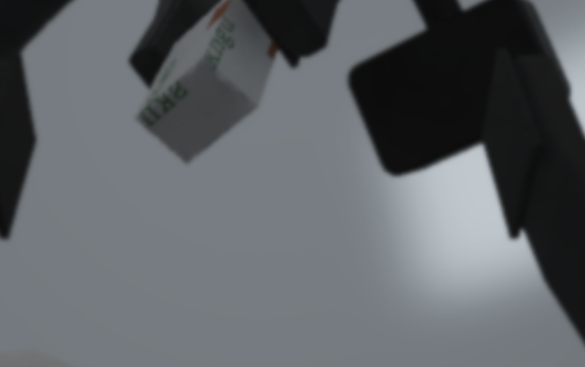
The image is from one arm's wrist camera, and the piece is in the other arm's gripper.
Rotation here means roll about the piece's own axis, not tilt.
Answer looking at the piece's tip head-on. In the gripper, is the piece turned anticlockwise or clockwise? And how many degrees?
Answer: 12 degrees anticlockwise
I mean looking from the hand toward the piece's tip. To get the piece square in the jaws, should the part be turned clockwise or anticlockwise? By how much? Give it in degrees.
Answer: 12 degrees anticlockwise
